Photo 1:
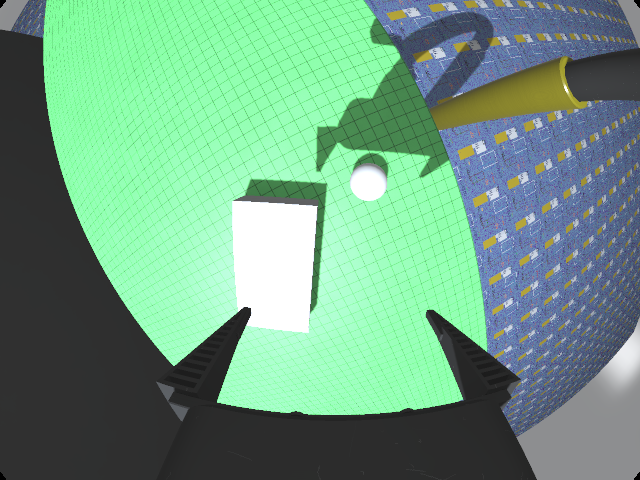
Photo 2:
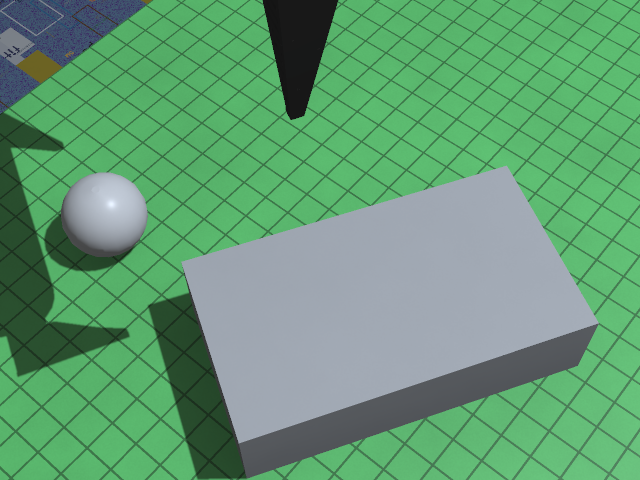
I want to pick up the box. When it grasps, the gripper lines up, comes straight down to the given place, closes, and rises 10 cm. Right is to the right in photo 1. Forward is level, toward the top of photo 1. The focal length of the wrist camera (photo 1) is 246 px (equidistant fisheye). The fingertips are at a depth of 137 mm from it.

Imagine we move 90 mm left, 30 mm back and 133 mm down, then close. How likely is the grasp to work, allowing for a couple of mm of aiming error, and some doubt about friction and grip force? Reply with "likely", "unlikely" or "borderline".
unlikely
